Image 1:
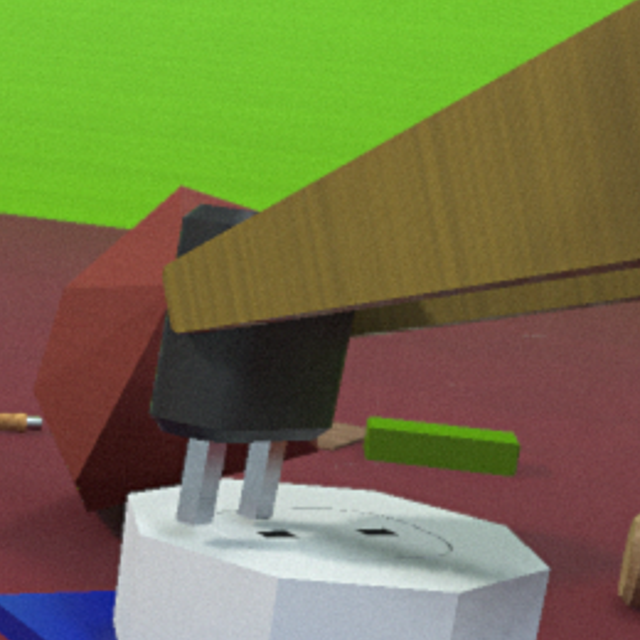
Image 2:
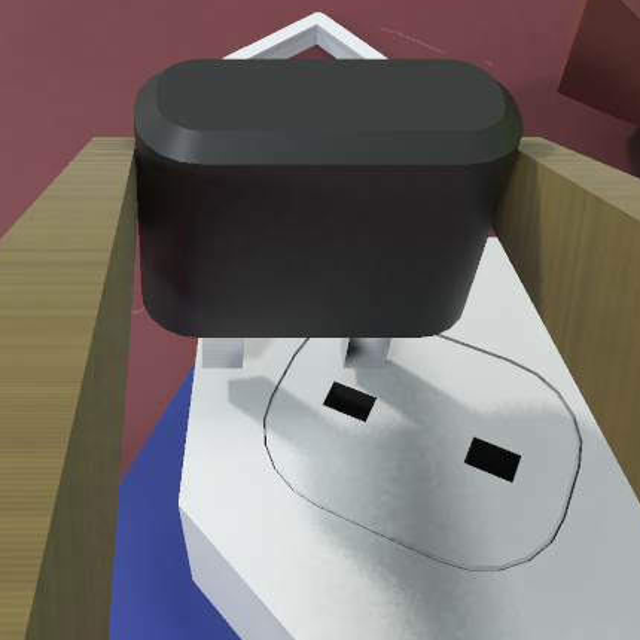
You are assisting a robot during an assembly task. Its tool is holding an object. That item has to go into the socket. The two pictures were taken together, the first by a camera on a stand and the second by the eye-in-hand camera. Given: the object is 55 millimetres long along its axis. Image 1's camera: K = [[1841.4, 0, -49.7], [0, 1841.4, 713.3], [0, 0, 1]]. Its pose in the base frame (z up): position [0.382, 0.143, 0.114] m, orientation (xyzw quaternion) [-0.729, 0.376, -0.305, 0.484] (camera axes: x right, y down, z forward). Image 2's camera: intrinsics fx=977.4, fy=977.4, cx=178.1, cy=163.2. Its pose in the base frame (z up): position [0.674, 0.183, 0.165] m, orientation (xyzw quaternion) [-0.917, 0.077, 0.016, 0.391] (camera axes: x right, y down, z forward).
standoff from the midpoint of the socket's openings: 2 mm
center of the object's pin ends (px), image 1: (224, 520)
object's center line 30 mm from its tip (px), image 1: (255, 357)

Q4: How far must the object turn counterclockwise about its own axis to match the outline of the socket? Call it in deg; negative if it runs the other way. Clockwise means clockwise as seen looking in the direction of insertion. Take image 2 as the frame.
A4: -29.1

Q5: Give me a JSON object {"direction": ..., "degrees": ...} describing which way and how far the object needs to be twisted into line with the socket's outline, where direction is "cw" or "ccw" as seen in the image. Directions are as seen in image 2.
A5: {"direction": "cw", "degrees": 29.1}
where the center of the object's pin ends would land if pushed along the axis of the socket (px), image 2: (291, 367)

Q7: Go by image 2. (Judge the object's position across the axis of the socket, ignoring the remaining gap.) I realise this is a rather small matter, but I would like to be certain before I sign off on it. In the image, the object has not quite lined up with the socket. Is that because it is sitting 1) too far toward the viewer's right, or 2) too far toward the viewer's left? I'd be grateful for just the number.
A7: 2

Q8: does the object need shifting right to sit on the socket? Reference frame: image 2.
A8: yes
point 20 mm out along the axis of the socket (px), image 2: (430, 351)

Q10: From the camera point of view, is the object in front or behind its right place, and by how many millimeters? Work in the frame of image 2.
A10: Behind, 9 mm

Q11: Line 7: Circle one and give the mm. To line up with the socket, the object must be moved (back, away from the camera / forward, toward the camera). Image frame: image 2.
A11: Forward, toward the camera, 9 mm
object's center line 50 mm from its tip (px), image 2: (324, 123)
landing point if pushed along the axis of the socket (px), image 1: (223, 533)

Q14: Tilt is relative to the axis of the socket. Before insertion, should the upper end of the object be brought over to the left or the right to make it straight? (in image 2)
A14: left

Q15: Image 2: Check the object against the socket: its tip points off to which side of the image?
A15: Left
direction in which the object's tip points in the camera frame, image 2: [0.00, 0.71, 0.70]
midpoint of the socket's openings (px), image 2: (418, 429)
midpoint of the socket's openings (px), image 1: (327, 533)
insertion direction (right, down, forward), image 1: [-0.08, 0.94, 0.35]
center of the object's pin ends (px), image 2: (291, 359)
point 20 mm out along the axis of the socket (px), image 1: (343, 428)

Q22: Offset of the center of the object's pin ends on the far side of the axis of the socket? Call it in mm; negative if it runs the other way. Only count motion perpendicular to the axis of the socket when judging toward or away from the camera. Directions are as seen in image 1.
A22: -10

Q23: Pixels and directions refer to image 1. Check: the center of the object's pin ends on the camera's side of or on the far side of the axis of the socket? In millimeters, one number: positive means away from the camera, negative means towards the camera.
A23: -10

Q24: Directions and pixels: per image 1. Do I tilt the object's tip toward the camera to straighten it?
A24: No.
